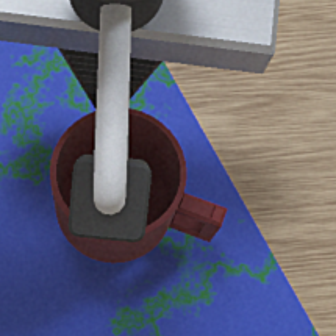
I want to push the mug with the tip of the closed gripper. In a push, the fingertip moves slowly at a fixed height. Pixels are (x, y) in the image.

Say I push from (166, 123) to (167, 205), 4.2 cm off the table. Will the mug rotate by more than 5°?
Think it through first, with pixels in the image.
In the image, it goes mostly down.
The center of mass is at (124, 195).
The push's line passes right of the center of mass.
Pushing down, right of the center of mass, turns it clockwise.
Answer: Yes
